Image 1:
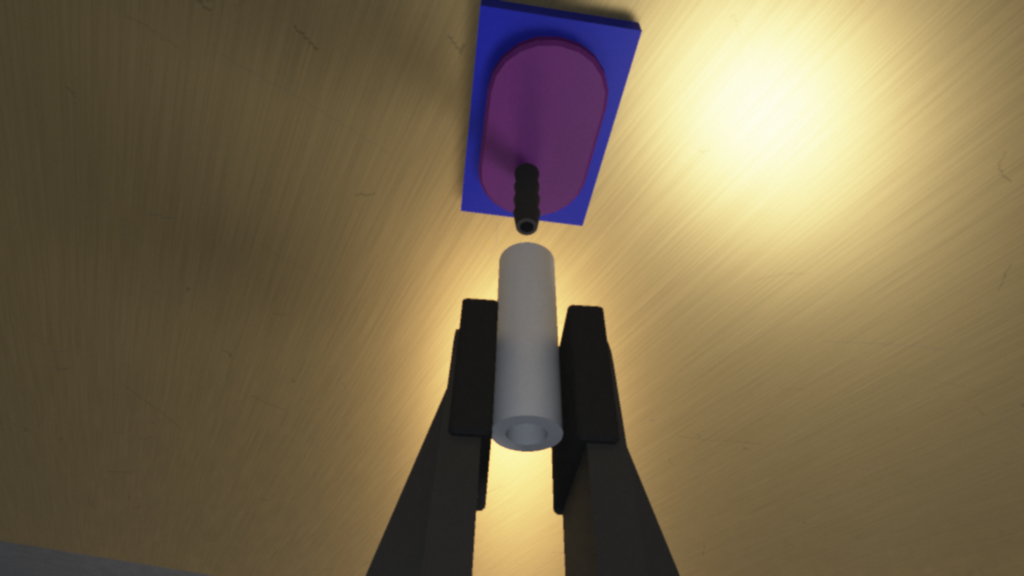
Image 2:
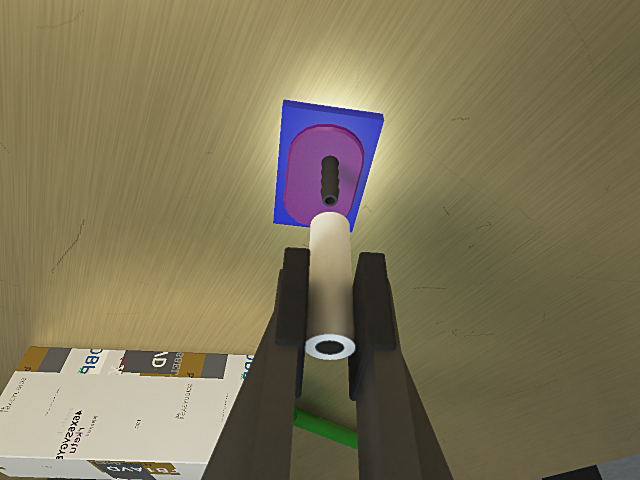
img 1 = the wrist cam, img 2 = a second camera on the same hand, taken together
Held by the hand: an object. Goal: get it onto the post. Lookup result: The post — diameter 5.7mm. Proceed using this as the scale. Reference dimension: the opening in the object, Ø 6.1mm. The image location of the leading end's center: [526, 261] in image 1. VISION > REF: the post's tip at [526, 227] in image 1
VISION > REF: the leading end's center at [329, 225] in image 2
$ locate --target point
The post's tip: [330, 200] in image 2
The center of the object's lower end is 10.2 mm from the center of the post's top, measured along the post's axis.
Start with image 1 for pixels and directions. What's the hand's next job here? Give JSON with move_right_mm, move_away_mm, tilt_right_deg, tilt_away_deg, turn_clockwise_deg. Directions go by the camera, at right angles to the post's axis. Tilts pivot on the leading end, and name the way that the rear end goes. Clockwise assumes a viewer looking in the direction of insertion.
{"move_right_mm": 0.0, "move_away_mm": 0.0, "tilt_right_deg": 0, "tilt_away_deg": 0, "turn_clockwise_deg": 0}
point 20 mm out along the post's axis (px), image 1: [526, 299]
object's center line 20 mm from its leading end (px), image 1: [526, 345]
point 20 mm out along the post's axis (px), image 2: [329, 252]
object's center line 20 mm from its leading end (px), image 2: [329, 285]
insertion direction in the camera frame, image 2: [0.02, -0.72, 0.69]
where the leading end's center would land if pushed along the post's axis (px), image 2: [330, 200]
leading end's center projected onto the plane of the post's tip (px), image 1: [526, 227]

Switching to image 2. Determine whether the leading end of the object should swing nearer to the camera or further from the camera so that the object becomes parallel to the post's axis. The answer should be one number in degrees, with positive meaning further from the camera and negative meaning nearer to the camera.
0

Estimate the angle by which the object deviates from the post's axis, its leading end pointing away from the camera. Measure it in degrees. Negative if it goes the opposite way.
0
